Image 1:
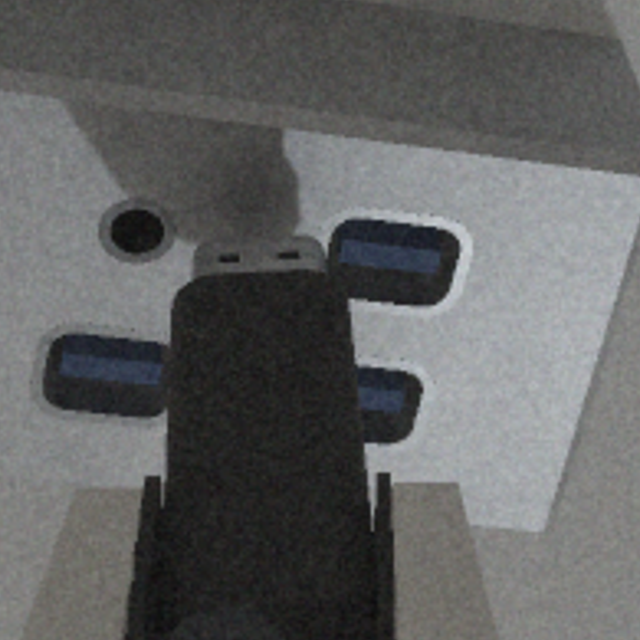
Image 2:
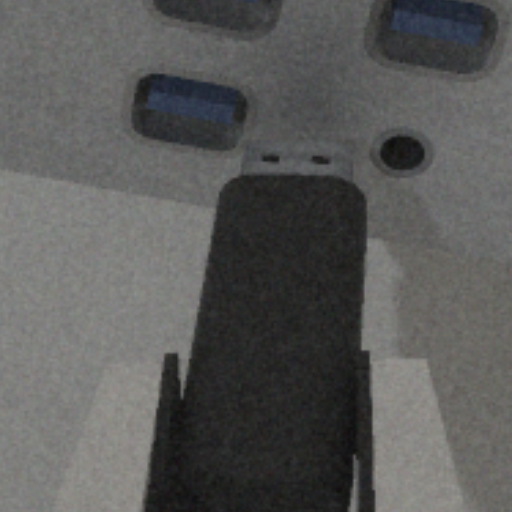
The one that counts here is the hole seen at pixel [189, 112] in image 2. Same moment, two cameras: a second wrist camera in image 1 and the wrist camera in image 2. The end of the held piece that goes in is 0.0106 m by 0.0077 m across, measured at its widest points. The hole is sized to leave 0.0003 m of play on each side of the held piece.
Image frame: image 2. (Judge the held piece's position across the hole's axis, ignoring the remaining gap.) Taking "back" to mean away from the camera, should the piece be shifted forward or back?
forward
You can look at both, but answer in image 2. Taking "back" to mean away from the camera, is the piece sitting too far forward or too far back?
too far back
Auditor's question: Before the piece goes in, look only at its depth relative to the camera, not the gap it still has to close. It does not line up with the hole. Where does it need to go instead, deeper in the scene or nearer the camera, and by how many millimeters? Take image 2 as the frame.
Nearer the camera, 1.1 mm
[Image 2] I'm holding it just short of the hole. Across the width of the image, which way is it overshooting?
To the right.
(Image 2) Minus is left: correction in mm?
-11.4 mm
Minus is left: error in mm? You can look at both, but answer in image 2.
11.4 mm
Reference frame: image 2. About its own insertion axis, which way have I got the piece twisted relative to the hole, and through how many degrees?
Counterclockwise, through 12 degrees.
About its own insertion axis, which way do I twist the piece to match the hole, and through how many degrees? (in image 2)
Clockwise, through 12 degrees.
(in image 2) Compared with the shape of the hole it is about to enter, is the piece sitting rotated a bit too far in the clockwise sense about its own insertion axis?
No
